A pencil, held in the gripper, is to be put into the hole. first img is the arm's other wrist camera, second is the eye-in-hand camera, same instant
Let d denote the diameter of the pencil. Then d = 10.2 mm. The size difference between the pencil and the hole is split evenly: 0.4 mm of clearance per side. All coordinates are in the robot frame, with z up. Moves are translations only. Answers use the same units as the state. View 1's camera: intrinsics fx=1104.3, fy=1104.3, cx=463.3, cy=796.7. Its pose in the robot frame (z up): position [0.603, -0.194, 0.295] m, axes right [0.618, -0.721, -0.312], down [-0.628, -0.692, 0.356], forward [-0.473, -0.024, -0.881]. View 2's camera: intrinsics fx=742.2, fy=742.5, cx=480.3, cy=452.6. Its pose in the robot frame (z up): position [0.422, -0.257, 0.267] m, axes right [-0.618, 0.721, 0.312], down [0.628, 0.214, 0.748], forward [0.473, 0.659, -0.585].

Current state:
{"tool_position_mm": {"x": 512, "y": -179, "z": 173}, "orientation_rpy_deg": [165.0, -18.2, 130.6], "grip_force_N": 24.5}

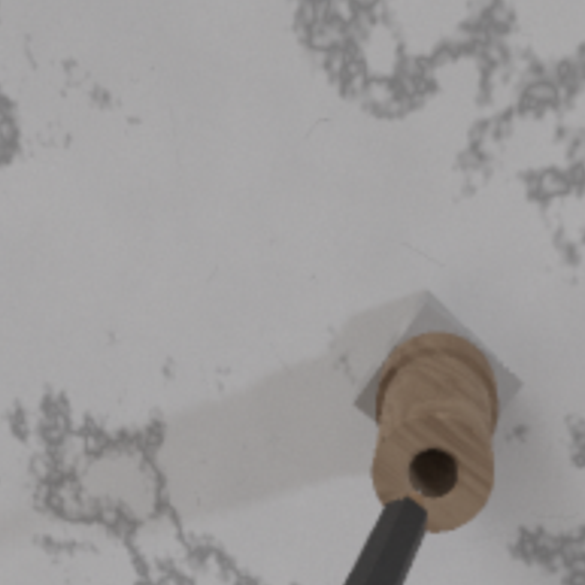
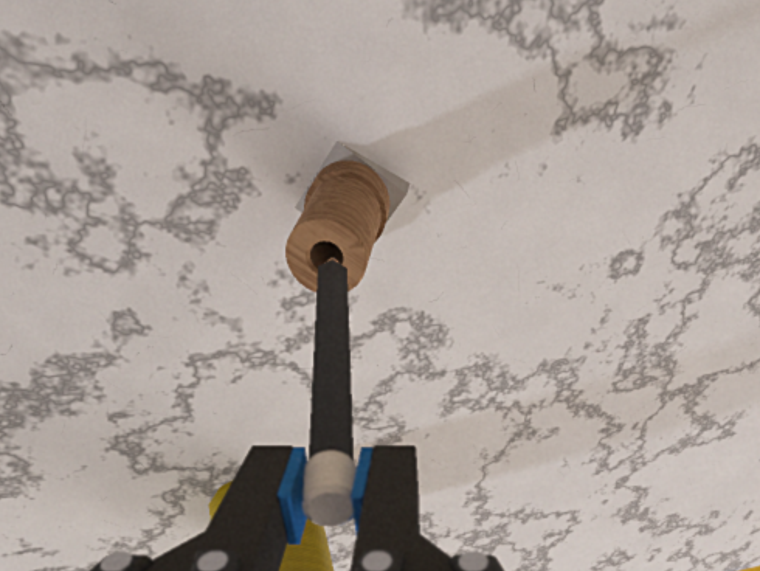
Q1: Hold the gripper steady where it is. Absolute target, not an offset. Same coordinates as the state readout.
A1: {"x": 512, "y": -179, "z": 173}

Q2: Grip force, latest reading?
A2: 24.5 N
